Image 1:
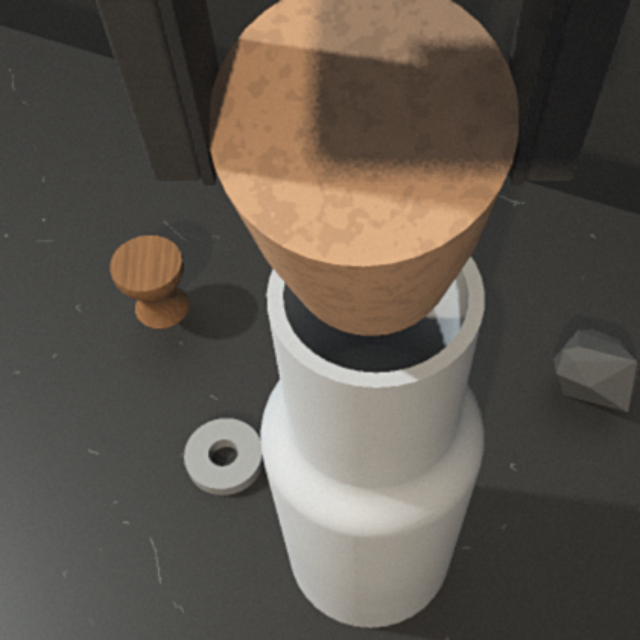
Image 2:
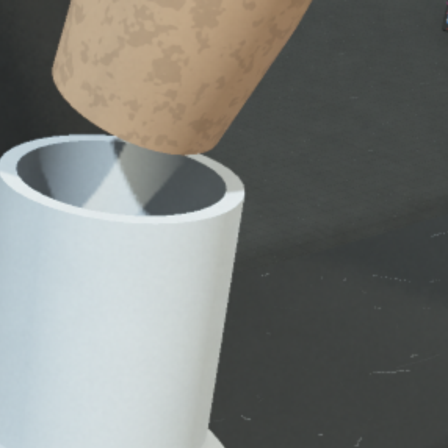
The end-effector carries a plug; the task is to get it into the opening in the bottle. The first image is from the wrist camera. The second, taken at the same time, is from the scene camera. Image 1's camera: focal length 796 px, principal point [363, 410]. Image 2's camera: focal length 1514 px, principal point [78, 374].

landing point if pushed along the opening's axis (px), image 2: [127, 179]
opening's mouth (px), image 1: [375, 293]
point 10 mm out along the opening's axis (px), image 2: [128, 114]
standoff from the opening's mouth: 12.7 mm
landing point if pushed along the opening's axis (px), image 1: [370, 300]
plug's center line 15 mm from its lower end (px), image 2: [177, 14]
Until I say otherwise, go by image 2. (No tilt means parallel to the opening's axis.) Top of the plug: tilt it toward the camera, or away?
Away
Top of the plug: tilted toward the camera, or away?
Toward
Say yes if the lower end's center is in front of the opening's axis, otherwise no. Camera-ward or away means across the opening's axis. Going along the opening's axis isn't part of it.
yes
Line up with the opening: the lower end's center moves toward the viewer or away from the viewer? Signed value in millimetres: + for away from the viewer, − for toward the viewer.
1.4
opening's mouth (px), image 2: [121, 176]
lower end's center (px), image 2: [137, 100]
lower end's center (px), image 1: [371, 253]
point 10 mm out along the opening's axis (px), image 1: [376, 256]
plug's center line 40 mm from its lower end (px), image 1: [363, 126]
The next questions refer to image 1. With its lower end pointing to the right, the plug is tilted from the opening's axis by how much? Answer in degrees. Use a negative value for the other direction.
2
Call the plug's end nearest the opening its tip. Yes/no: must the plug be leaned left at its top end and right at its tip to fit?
no
